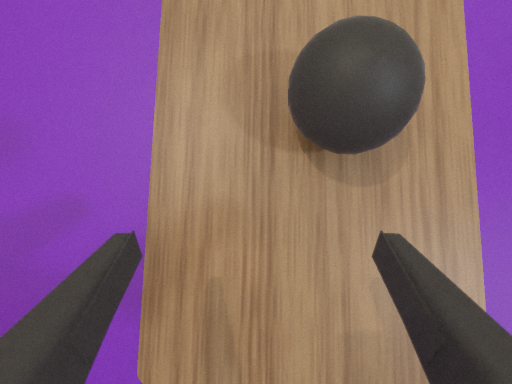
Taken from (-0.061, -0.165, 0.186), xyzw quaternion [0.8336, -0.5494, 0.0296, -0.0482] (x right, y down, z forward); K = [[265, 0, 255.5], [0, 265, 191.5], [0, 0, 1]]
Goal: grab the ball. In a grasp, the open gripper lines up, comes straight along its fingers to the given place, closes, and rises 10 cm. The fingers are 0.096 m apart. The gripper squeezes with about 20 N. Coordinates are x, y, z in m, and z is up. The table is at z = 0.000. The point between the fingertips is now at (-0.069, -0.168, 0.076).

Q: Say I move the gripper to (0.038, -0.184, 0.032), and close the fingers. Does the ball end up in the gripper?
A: Yes.

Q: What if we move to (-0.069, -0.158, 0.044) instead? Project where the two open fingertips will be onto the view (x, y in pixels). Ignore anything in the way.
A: (148, 230) and (330, 231)
